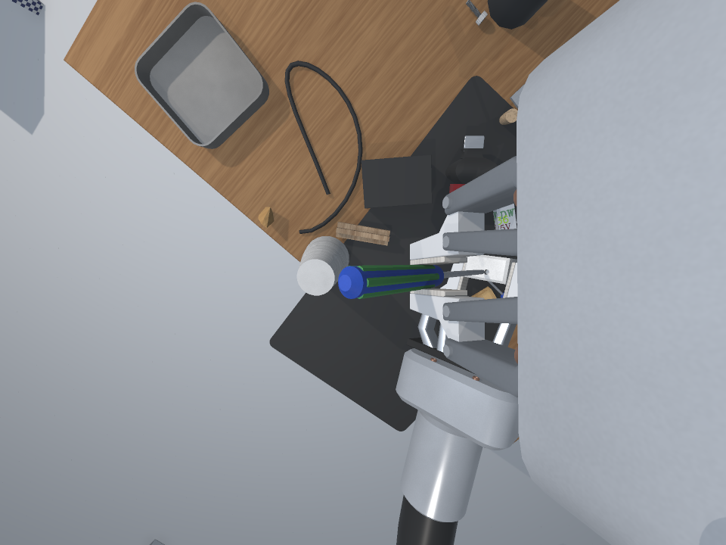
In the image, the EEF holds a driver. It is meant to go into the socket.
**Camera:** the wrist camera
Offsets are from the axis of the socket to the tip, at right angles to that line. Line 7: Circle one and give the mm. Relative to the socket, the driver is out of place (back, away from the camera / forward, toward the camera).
Back, away from the camera, 1 mm
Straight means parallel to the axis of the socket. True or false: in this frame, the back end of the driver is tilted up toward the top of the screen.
False
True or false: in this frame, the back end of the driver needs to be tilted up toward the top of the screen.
True
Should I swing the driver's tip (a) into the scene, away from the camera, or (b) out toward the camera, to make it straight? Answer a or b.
b
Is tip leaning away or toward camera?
away
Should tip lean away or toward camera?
toward
